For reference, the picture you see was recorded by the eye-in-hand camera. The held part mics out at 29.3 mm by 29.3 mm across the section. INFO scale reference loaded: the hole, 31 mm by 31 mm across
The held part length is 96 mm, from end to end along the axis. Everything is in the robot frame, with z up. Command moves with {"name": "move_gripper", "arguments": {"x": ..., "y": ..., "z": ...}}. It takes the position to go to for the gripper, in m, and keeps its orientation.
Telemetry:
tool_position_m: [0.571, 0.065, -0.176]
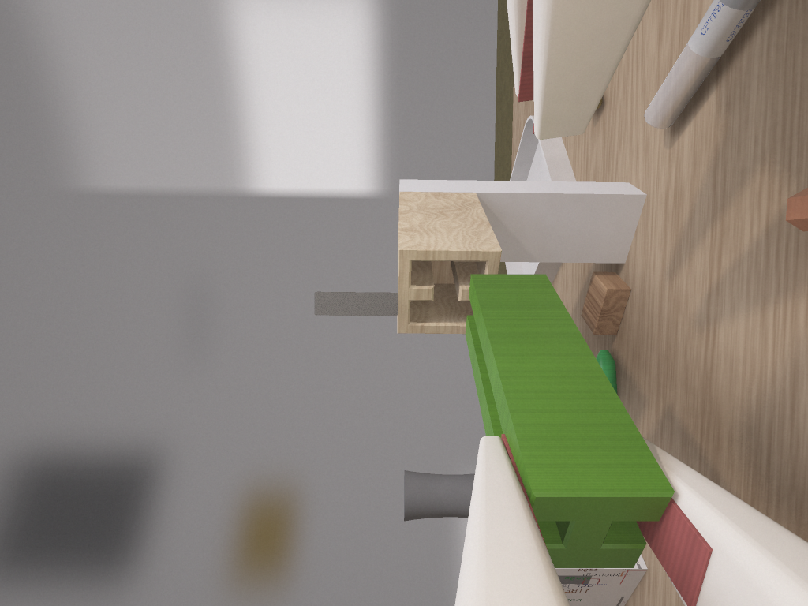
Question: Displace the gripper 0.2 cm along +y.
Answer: {"name": "move_gripper", "arguments": {"x": 0.571, "y": 0.067, "z": -0.176}}
